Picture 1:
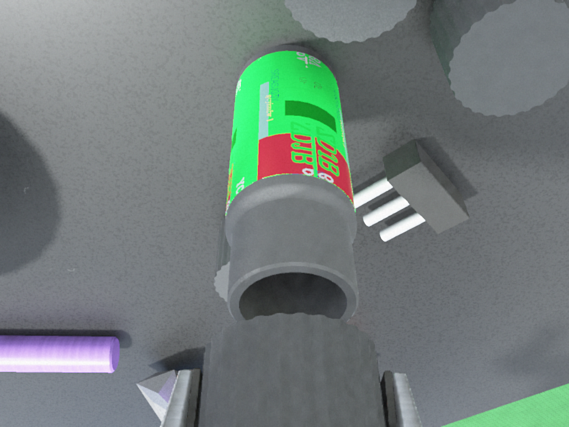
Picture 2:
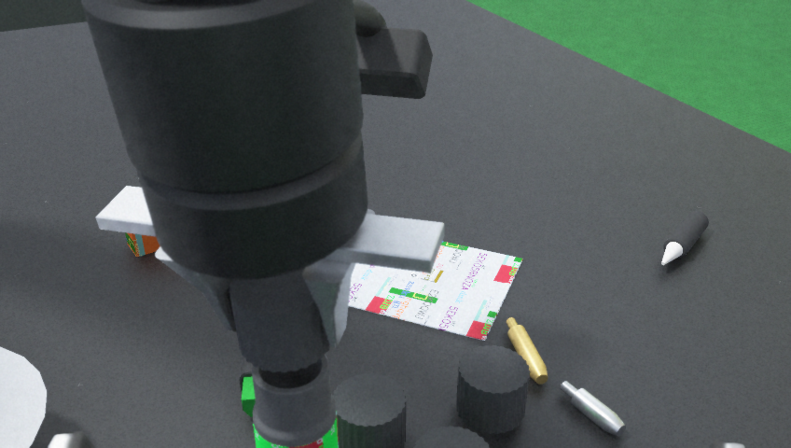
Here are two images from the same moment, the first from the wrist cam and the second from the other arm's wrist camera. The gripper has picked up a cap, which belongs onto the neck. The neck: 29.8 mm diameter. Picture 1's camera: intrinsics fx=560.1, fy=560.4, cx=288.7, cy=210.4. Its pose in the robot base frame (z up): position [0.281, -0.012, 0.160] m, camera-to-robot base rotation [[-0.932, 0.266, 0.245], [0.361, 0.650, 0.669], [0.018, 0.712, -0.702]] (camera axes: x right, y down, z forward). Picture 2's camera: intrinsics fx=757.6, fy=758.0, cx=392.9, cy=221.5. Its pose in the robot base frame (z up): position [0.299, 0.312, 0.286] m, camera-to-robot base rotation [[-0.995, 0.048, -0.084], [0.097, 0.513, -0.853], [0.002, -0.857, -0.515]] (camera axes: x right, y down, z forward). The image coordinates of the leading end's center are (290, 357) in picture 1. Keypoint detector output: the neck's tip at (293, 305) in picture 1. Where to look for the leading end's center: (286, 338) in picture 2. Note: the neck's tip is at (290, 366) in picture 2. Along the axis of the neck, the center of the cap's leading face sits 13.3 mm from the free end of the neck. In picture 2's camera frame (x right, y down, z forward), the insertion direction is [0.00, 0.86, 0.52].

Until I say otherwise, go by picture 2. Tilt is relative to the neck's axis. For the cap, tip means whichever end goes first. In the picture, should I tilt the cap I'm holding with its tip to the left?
Yes
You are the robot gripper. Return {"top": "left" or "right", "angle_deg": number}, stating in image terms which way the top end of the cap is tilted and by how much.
{"top": "left", "angle_deg": 2}
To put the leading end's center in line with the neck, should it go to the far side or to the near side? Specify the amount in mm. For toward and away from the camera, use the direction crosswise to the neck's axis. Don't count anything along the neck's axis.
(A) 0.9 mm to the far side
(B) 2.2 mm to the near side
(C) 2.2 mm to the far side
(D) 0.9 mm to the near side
D
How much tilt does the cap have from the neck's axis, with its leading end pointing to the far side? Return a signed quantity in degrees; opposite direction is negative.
3
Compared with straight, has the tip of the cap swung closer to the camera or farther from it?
farther
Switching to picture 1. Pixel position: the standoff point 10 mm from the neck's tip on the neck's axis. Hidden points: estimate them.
(294, 344)
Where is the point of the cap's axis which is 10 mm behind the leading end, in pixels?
(291, 404)
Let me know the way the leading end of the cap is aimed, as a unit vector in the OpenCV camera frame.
[-0.02, -0.75, 0.66]
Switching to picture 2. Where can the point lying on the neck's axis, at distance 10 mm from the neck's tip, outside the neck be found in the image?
(288, 346)
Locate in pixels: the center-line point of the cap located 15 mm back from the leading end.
(282, 308)
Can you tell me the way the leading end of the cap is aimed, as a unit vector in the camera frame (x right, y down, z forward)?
[0.02, 0.83, 0.56]
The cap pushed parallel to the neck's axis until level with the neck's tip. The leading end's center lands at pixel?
(289, 365)
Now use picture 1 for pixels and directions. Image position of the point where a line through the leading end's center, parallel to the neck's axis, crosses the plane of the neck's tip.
(289, 304)
